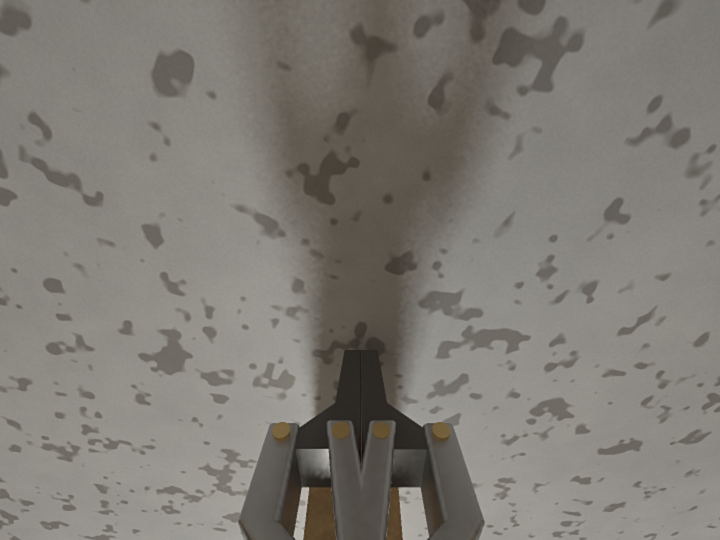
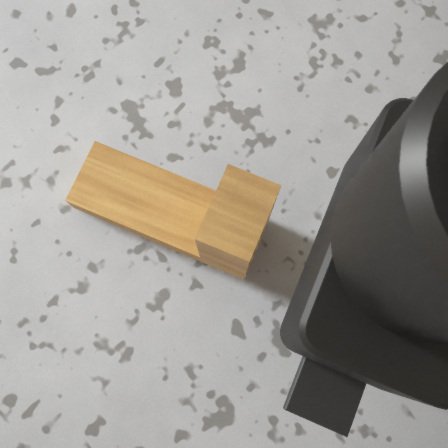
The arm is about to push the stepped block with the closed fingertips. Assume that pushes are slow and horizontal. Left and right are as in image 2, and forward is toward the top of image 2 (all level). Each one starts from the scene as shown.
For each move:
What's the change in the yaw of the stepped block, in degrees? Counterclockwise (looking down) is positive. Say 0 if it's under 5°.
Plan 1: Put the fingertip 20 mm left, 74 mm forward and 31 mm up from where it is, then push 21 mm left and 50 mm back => -33
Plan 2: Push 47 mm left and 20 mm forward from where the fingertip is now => 0
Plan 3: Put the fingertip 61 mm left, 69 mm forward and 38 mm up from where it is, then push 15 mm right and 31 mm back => -13
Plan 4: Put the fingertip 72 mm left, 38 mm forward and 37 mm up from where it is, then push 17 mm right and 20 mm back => 0
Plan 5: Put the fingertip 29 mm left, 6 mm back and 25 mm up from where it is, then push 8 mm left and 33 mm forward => 18
